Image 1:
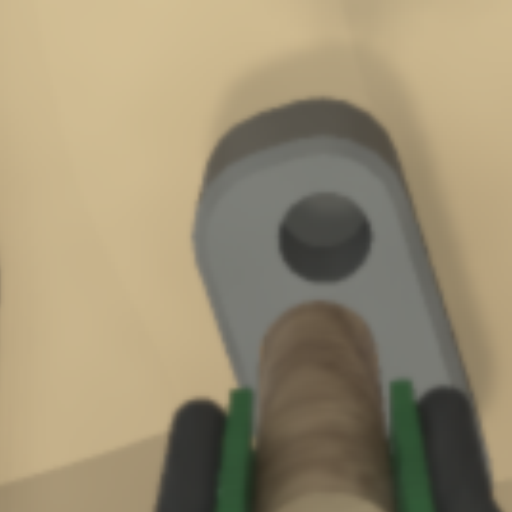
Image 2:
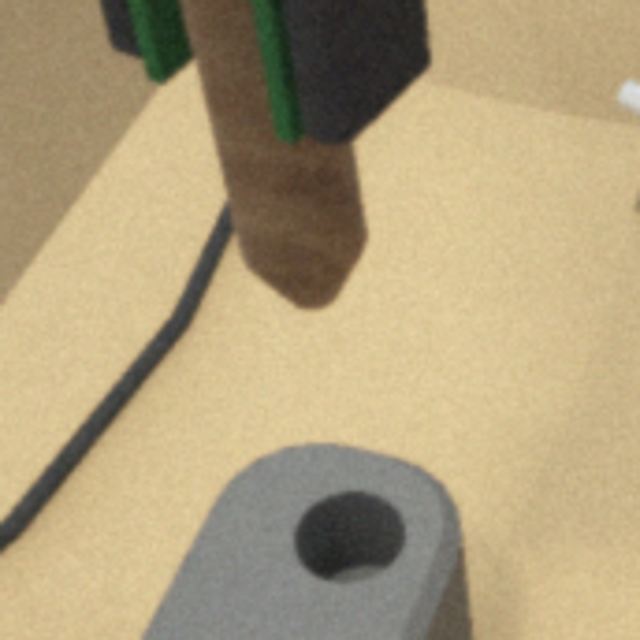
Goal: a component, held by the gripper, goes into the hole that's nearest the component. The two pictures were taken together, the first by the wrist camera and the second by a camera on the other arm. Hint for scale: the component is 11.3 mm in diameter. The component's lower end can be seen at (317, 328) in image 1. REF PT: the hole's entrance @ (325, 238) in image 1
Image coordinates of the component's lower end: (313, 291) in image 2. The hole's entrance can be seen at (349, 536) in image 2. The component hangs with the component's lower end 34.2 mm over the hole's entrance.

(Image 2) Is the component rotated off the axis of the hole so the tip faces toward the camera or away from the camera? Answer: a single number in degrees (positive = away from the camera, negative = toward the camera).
1
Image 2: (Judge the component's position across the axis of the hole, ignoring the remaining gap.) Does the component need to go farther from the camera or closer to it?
Closer to the camera, by 2.4 mm.
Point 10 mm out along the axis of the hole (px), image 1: (326, 266)
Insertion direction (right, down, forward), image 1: [-0.08, -0.12, 0.99]
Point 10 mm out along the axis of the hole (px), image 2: (339, 477)
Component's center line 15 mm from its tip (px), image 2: (290, 173)
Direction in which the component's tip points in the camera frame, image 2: [0.05, 0.66, 0.75]
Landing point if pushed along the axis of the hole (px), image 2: (353, 516)
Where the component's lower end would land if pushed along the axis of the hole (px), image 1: (314, 221)
